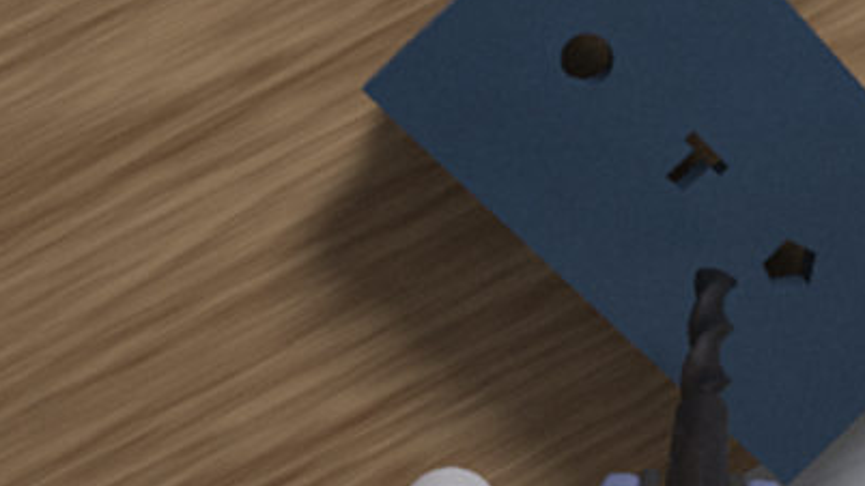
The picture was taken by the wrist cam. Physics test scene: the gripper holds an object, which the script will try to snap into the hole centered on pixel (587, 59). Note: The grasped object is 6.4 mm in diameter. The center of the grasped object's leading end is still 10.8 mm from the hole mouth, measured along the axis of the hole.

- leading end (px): (716, 278)
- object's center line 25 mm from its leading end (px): (709, 350)
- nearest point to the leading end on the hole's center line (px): (595, 71)
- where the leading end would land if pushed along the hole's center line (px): (703, 257)
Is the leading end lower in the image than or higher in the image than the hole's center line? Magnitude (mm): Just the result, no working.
lower, 31.6 mm
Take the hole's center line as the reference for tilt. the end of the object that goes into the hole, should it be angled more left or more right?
left
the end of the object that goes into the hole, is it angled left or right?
right
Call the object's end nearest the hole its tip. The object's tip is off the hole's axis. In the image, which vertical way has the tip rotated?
Up
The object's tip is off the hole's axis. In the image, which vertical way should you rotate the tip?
Down
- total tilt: 14 deg
